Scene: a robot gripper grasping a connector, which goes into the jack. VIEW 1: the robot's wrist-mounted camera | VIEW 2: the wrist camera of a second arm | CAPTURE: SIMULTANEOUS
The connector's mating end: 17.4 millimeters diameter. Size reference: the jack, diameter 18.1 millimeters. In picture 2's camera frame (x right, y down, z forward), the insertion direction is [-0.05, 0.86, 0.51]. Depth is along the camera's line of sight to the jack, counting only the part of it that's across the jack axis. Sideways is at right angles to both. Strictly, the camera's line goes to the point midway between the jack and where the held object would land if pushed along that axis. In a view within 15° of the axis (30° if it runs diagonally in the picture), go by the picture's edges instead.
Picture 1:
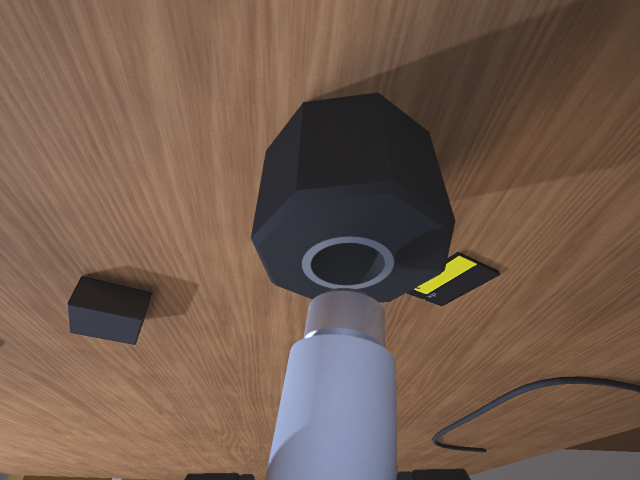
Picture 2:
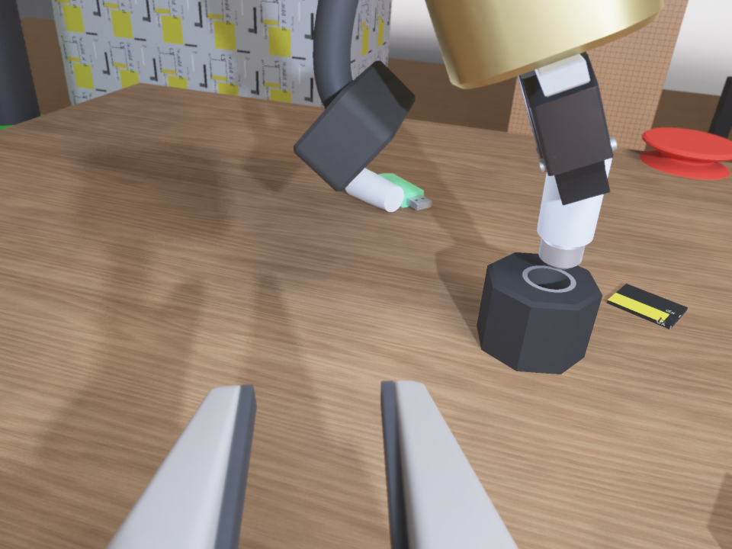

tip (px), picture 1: (347,302)
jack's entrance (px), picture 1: (347,265)
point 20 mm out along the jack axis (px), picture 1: (350,344)
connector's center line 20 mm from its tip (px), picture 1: (339,389)
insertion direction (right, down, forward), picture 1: [0.02, -0.78, 0.63]
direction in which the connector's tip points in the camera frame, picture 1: [0.13, -0.74, 0.66]
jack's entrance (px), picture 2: (549,278)
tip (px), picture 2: (559,261)
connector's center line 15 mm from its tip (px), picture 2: (565,230)
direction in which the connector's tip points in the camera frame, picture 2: [0.02, 0.81, 0.59]
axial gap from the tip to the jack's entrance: 9.0 mm
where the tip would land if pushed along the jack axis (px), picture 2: (554,279)
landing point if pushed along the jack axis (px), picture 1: (346,270)

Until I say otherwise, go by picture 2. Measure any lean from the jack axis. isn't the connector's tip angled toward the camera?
no

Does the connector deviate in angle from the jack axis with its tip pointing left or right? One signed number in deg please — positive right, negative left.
2

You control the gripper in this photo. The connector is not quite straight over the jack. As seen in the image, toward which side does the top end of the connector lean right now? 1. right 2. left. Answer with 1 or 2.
2

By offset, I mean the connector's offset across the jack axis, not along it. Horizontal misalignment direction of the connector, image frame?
right

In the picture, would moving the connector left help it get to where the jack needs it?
Yes
